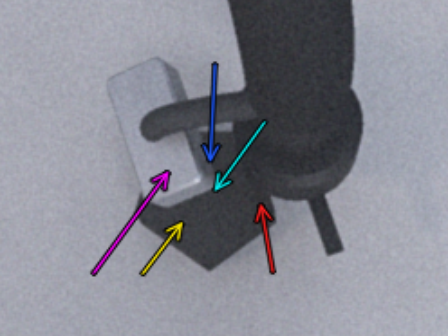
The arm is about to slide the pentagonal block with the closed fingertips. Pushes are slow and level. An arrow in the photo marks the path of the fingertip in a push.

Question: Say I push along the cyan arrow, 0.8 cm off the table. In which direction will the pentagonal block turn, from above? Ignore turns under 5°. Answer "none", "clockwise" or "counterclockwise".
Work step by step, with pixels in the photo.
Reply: The push goes from [264, 121] to [216, 189].
In the photo, it goes mostly down.
The center of mass is at [206, 196]. Projected to the push's height, it's at [208, 200].
The push's line passes through the center of mass.
Pushing down, through the center of mass, slides it with almost no turn.
Answer: none
